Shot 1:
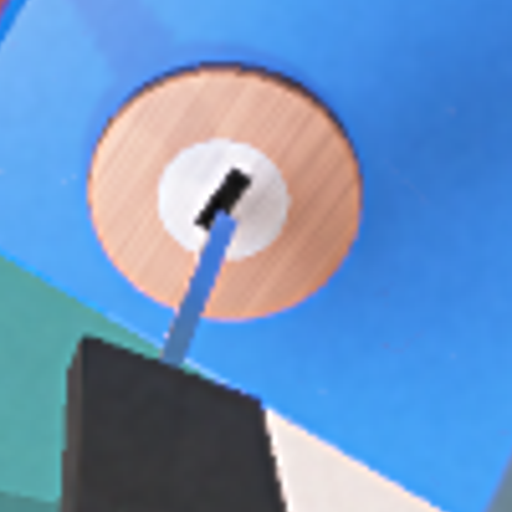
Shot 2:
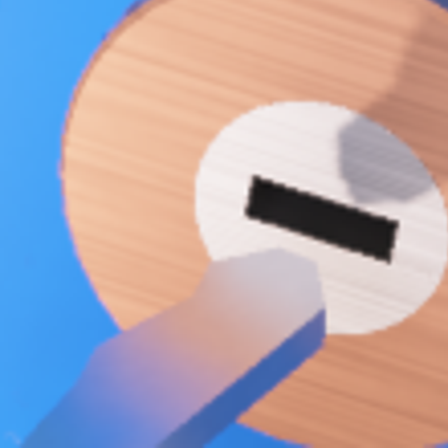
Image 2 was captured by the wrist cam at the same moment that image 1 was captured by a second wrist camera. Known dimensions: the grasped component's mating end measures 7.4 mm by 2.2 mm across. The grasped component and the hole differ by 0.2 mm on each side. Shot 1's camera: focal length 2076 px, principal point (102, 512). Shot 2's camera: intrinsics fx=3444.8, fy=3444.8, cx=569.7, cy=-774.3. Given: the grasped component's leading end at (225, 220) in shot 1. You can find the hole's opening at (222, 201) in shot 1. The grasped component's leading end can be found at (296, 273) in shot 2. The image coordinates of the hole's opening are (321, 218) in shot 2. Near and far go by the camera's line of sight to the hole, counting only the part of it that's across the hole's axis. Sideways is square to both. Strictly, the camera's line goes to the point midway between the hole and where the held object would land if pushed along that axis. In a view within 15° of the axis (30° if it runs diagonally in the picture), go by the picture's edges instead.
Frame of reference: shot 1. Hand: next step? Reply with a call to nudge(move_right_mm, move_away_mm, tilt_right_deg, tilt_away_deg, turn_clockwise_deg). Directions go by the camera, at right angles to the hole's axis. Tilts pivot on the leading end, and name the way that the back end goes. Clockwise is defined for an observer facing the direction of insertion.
nudge(-0.7, -0.2, 6, -16, 10)
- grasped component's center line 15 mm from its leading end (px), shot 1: (185, 321)
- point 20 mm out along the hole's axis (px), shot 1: (201, 294)
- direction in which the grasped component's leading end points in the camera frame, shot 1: [0.29, -0.73, 0.61]
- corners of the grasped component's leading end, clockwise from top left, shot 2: (279, 247), (316, 261), (314, 300), (277, 286)
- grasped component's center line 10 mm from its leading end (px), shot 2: (176, 369)
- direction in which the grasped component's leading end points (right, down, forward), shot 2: [0.50, -0.20, 0.84]
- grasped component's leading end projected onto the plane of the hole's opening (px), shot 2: (319, 230)
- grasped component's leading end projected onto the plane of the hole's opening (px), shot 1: (228, 204)
